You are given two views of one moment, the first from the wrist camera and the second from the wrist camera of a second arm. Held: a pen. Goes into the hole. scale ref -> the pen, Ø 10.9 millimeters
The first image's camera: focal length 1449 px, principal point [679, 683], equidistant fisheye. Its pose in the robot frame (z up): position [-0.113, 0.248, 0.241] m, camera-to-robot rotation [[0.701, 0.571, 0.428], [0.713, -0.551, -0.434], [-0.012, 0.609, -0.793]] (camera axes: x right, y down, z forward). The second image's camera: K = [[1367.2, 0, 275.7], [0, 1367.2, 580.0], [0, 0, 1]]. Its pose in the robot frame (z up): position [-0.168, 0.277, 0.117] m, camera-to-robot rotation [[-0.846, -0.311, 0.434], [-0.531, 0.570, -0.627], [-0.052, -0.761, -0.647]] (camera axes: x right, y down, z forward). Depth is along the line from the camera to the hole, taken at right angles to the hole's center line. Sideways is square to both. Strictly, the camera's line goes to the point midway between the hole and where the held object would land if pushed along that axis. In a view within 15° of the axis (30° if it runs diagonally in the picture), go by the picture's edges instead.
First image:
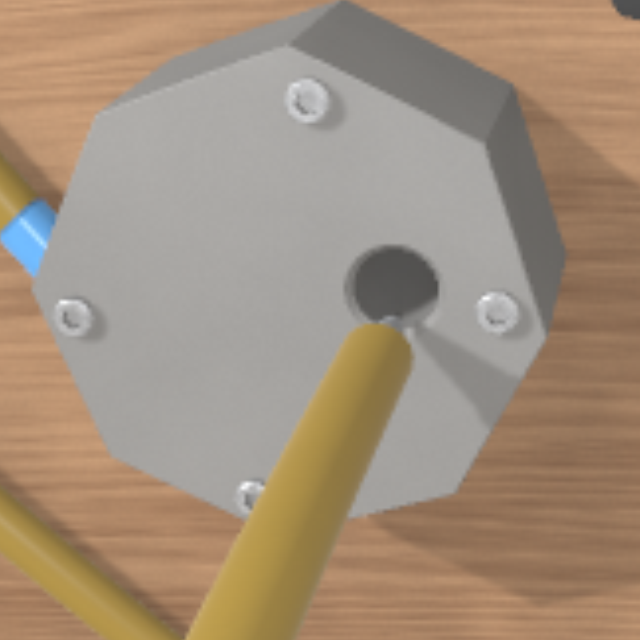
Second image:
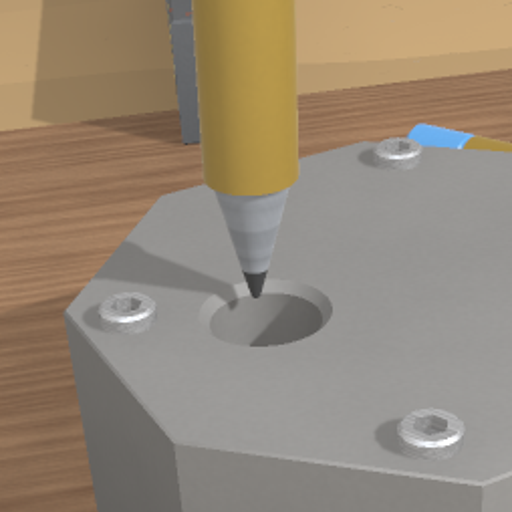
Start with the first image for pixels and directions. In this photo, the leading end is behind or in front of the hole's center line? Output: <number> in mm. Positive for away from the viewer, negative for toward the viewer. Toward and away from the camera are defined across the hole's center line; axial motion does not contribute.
3.2
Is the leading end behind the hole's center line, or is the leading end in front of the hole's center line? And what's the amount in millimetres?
3.2 mm behind
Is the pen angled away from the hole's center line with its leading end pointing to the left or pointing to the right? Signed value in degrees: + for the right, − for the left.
1.0
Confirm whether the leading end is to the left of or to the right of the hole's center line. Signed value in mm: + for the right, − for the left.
2.1
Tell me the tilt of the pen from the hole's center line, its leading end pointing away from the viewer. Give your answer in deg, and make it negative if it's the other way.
-1.3
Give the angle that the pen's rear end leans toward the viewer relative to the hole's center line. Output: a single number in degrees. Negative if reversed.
-1.3
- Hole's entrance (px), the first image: [394, 292]
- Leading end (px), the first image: [398, 315]
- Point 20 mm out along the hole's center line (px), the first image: [368, 346]
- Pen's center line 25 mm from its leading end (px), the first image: [361, 388]
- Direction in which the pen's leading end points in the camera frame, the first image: [0.04, -0.62, 0.79]
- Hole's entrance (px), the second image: [265, 311]
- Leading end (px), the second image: [256, 295]
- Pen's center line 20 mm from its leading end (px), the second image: [249, 133]
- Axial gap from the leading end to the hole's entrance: 0.2 mm
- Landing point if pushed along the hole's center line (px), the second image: [256, 297]
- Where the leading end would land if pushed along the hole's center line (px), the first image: [398, 315]
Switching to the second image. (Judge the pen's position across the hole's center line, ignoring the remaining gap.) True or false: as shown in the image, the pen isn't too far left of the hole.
False
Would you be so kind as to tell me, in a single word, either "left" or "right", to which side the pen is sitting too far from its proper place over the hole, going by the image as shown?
left
